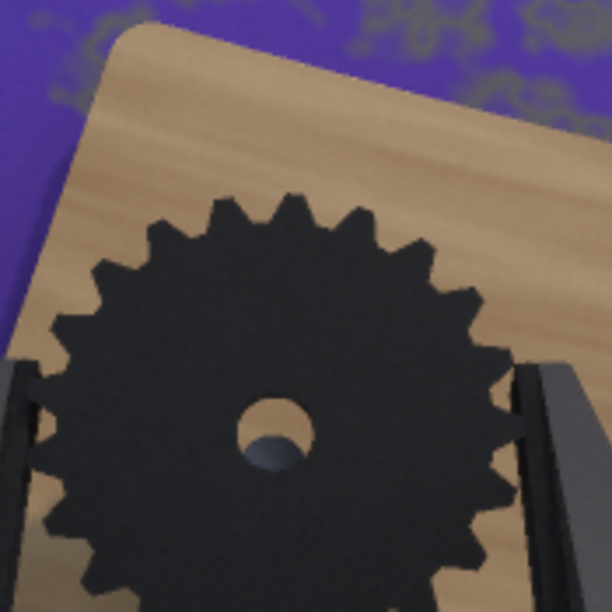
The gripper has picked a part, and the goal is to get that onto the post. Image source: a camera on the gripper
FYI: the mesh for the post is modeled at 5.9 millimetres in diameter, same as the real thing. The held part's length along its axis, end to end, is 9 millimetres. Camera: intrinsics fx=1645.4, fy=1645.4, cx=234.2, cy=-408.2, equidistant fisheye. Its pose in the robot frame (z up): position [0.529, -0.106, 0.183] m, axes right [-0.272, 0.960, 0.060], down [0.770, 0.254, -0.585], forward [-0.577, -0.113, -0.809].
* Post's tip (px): (273, 467)
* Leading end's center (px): (274, 434)
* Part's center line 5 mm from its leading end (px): (274, 432)
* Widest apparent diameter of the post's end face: 69 px
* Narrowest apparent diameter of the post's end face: 65 px
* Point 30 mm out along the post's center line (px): (309, 427)
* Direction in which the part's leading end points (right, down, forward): [0.02, 0.51, 0.86]

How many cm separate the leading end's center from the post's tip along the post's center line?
Hard to tell when looking along the axis: about 0.00 to 1.50 cm. A side view would settle it.
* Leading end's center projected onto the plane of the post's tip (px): (269, 441)

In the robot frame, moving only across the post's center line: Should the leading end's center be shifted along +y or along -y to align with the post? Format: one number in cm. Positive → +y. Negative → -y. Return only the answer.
0.09

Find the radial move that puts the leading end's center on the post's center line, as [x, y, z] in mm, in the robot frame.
[2.2, 0.9, 0.0]

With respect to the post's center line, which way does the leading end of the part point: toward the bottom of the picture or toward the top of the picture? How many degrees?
Up, 5 degrees

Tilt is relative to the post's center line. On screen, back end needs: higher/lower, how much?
Higher, 5°

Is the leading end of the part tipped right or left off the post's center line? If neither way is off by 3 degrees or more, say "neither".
Right

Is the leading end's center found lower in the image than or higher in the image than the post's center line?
Higher

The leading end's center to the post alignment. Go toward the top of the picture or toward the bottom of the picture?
Down

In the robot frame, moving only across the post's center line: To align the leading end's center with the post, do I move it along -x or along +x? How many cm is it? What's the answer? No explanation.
+x, 0.22 cm

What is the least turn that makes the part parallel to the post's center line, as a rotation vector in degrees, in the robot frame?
[-3, -6, 0]
